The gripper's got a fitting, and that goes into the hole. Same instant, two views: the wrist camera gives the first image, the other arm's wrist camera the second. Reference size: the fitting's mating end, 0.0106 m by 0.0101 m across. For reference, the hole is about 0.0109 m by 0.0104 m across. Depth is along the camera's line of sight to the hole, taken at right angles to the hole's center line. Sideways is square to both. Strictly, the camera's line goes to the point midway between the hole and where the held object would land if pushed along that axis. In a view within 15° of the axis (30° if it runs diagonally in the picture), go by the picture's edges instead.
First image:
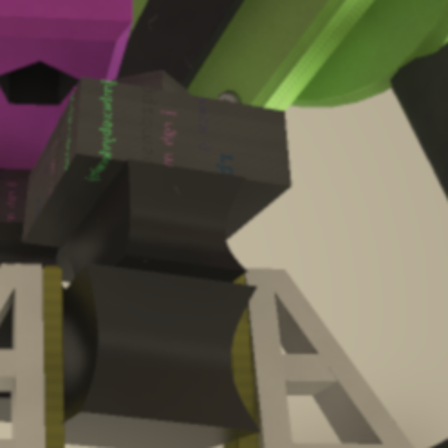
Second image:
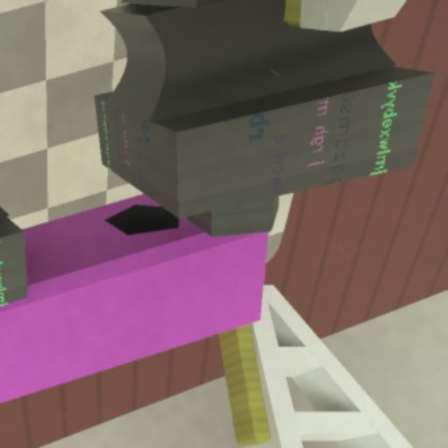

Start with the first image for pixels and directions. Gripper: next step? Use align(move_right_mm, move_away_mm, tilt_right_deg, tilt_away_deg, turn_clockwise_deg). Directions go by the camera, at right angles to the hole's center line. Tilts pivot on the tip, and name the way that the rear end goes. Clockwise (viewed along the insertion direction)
align(-13.7, 2.2, 2, 0, -9)
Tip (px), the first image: [146, 93]
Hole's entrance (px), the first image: [36, 86]
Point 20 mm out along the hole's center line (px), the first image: [34, 229]
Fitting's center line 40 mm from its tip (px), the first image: [140, 412]
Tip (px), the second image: [233, 221]
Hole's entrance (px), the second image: [144, 218]
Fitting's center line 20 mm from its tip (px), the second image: [239, 54]
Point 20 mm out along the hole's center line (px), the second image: [143, 77]
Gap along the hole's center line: 3.1 mm
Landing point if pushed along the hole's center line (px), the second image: [232, 243]
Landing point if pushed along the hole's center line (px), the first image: [145, 71]
